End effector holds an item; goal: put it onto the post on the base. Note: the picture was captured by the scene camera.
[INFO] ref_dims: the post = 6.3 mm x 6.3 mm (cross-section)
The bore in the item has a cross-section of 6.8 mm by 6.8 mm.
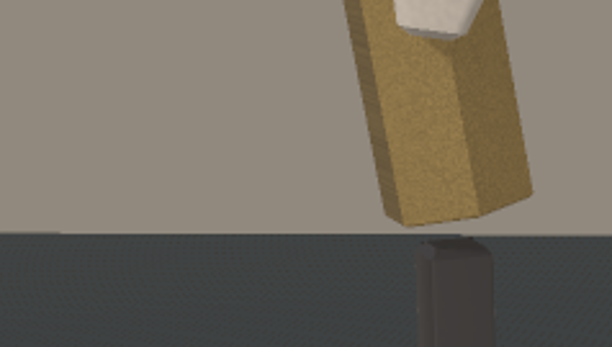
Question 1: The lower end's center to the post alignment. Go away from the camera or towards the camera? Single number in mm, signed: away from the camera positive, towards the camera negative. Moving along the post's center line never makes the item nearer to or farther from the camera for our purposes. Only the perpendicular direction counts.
1.3
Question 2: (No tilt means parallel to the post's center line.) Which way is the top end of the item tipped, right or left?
It's tipped left.
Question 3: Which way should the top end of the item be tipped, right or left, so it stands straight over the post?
It should be tipped right.
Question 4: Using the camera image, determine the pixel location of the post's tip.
(453, 243)
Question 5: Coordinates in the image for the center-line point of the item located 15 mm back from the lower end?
(430, 57)
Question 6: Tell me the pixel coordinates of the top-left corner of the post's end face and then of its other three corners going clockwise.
(420, 240), (471, 235), (487, 245), (435, 250)
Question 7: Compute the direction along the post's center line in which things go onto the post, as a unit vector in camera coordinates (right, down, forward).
[0.07, 0.95, 0.29]
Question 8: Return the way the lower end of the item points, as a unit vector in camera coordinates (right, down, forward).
[0.22, 0.94, 0.27]
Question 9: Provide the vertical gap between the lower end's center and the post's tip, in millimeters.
3.8 mm
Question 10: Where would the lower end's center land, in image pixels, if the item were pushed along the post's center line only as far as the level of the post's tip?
(459, 245)
